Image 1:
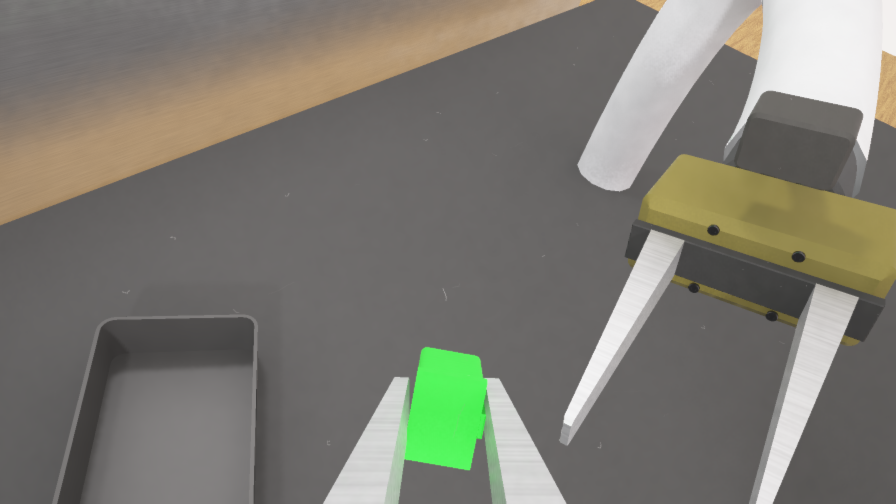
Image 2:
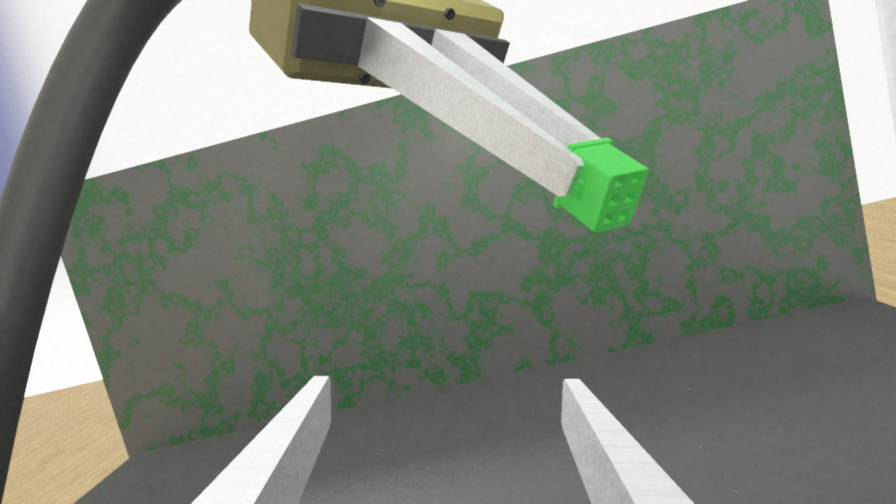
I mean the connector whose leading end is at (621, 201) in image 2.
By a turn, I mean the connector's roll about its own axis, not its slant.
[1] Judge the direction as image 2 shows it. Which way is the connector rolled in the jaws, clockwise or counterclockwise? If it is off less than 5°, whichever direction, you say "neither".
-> counterclockwise
